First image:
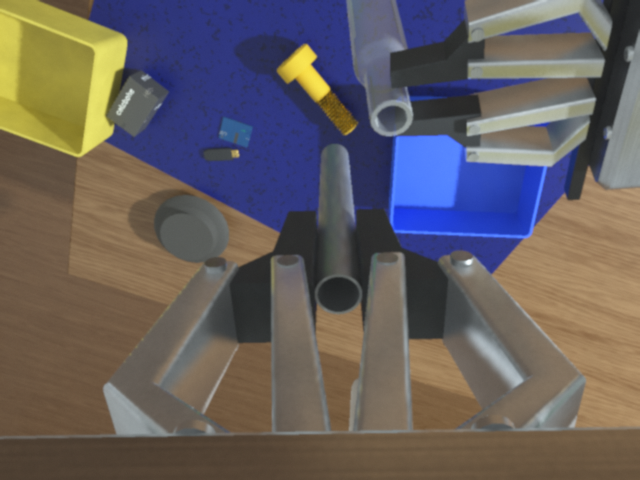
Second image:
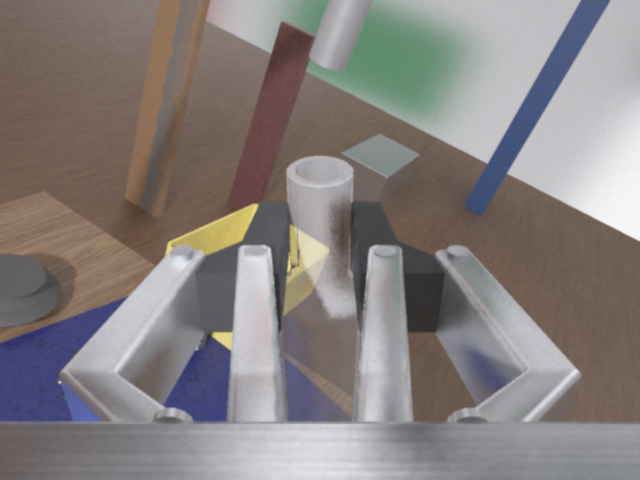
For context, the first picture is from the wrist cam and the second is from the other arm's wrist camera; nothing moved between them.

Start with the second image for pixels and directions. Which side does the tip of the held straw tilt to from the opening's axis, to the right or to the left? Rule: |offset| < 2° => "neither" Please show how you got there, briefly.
Tip at (327, 62)
10 mm back along its center line: (340, 26)
If it were straight, that would be at (327, 23)
The difference has a component of 13.6 px to the right
At about 3.84 px/mm, that's 13.6 / 3.84 = 3.5 mm
Its tail end leans asin(3.5 / 10) = 20° that way, so its tip points to the left
Answer: Left

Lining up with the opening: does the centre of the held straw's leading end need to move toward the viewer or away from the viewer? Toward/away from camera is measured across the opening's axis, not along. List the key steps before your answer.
The second image: tip at (327, 62), opening at (319, 169)
The first image: tip at (334, 157), opening at (391, 119)
Let g be the gap along the axis, d the offset away from the second image's camera, and s the offset to the right in the second image
s ≈ 1.7 mm
In the second image it looks 28.9 mm out along the axis: 0.89 g + 0.45 d = 28.9
In the first image it looks -23.5 mm across the axis (right is positive): -1.0 d + 0.06 s = -23.5
Solving: g = 20.5 mm, d = 23.6 mm
Answer: Toward

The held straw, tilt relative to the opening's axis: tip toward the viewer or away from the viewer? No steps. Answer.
Away
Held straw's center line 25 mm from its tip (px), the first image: (335, 180)
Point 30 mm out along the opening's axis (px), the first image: (400, 167)
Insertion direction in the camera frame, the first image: [-0.01, -0.74, 0.67]
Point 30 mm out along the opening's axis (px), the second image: (319, 49)
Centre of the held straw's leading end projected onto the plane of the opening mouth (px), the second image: (326, 133)
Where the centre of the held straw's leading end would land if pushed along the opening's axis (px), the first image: (333, 125)
